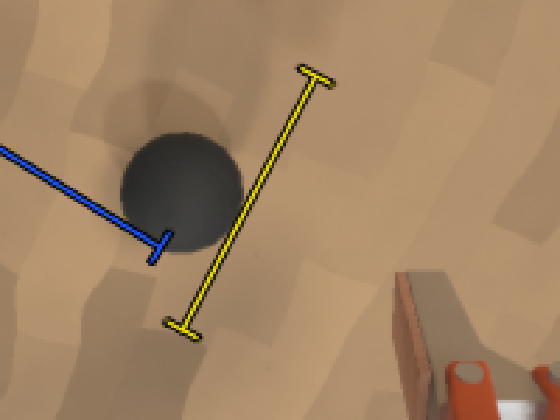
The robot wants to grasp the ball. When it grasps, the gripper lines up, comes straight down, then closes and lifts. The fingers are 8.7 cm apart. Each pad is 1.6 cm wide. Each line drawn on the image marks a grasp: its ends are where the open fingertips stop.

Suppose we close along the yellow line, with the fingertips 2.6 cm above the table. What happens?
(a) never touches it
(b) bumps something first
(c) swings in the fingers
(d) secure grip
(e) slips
e
